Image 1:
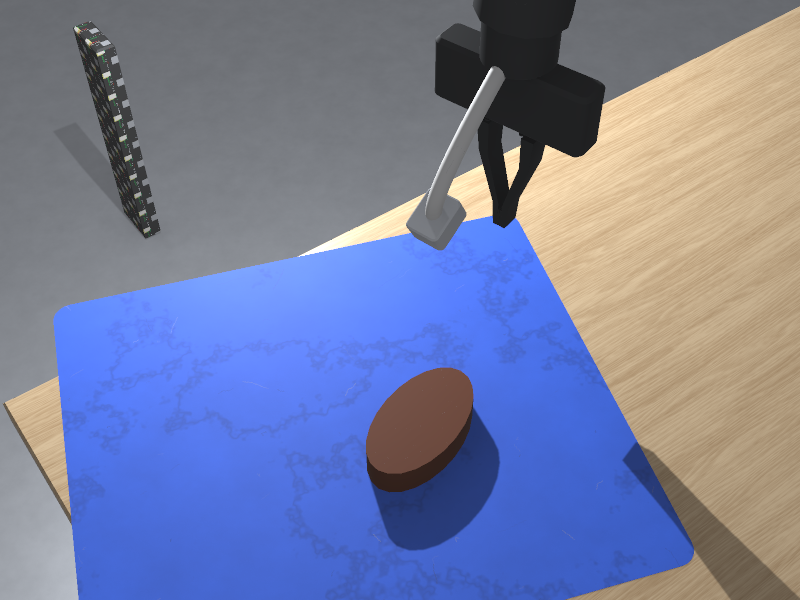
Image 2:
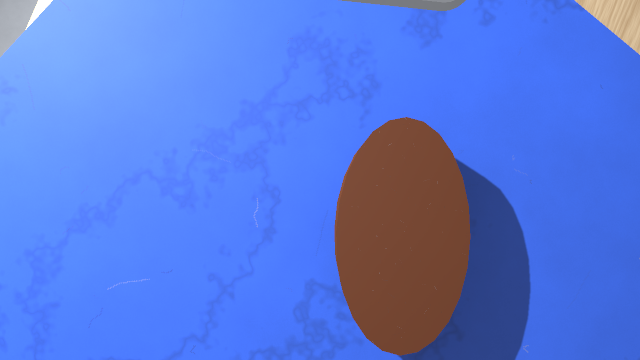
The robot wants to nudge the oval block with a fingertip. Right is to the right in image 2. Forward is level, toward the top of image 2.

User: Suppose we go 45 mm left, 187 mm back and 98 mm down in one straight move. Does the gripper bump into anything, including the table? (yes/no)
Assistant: no
